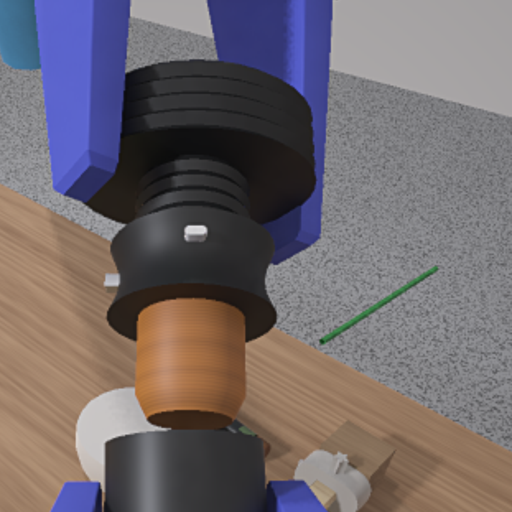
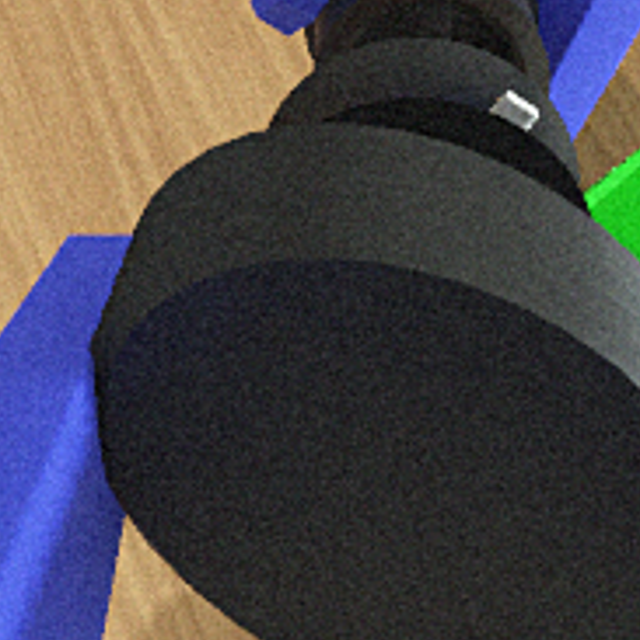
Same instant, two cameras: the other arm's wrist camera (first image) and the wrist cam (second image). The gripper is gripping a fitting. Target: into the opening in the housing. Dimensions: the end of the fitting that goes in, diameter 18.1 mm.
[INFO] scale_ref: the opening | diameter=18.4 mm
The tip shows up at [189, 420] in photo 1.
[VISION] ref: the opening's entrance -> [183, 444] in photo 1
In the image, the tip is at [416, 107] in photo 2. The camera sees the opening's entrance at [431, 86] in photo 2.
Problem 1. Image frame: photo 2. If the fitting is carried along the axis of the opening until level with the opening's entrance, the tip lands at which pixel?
[414, 91]
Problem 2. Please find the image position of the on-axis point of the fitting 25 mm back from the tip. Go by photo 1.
[191, 280]
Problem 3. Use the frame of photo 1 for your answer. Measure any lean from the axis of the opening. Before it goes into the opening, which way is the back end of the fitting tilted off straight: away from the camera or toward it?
The back end is tilted 2° away from the camera.
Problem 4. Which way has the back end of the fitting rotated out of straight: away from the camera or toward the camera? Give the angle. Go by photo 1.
Away from the camera, 2°
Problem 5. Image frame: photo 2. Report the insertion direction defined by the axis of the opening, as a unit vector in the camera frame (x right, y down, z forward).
[0.03, -0.35, 0.94]
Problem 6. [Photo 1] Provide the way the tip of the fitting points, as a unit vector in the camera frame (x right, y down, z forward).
[-0.04, 0.95, -0.32]
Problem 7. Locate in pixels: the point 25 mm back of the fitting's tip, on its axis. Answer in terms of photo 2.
[416, 228]
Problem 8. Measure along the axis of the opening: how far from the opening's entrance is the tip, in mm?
4.1 mm
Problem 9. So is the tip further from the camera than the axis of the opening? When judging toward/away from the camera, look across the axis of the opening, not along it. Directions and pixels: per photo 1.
Yes
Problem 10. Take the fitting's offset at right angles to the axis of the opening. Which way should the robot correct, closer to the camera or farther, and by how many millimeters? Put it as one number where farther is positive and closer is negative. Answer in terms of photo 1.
-1.5 mm
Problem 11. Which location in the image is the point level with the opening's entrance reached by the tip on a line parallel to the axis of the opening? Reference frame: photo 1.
[190, 446]
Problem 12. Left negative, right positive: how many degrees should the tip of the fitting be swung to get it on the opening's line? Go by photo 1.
2°
